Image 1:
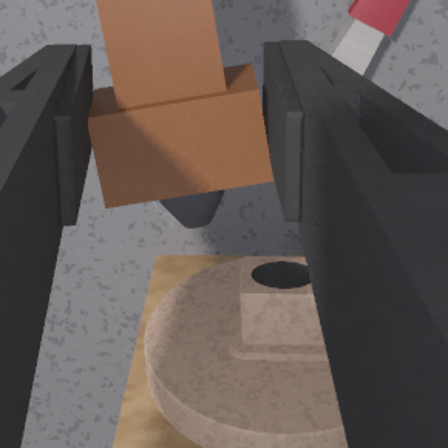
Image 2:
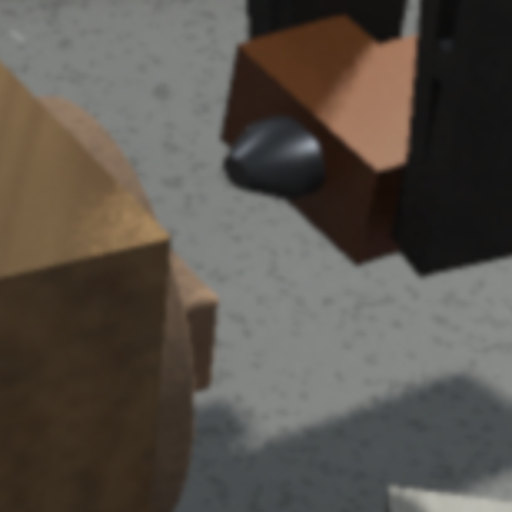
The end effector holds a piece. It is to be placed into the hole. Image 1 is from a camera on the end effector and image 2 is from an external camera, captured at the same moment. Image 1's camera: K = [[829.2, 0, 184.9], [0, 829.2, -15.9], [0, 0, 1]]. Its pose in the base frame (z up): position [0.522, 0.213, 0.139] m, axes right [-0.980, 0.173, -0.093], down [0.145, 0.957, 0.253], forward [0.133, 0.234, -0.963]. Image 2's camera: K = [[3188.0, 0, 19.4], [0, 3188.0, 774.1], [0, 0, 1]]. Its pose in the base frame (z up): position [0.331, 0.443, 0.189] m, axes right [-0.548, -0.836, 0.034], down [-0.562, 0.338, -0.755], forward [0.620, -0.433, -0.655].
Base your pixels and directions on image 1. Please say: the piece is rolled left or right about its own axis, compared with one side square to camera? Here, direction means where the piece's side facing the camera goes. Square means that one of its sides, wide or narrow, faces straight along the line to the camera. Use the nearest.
Left
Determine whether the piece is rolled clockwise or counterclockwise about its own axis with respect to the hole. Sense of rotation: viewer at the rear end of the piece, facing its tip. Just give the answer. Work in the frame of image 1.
Counterclockwise
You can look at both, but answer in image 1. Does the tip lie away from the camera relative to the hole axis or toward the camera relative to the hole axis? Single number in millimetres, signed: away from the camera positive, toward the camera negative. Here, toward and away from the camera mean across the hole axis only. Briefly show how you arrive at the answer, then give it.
Image 1: tip at (197, 222), hole at (283, 274)
Image 2: tip at (235, 172), hole at (183, 309)
Let g be the gap along the axis, d the offset away from image 1's camera, and s the offset to the right in image 1
s ≈ -12.4 mm
In image 1 it looks 6.8 mm out along the axis: 0.83 g + 0.56 d + 0.03 s = 6.8
In image 2 it looks 7.8 mm out along the axis: 0.9 g - 0.27 d + 0.33 s = 7.8
Solving: g = 11.8 mm, d = -4.7 mm
Answer: -4.7
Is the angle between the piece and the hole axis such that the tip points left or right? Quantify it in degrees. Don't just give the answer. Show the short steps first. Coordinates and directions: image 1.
Tip at (197, 222)
30 mm back along its center line: (160, 23)
If it were straight, that would be at (186, 21)
The difference has a component of 27.1 px left
At about 7.42 px/mm, that's 27.1 / 7.42 = 3.7 mm
Its rear end leans asin(3.7 / 30) = 7° that way, so its tip points right
Answer: Right, 7°
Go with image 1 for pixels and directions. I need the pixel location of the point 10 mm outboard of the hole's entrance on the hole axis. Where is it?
(282, 215)
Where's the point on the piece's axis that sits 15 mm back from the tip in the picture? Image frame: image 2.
(359, 135)
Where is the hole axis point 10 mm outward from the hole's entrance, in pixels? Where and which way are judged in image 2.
(277, 286)
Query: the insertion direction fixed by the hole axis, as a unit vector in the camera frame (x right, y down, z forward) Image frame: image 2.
[-0.90, 0.27, -0.35]
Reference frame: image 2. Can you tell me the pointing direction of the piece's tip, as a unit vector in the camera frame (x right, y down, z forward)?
[-0.84, 0.32, -0.44]
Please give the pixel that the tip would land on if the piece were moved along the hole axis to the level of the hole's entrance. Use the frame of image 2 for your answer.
(126, 197)
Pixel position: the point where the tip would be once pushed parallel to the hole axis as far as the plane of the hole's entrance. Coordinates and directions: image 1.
(200, 294)
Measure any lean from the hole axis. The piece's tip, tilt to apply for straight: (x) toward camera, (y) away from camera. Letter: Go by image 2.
y
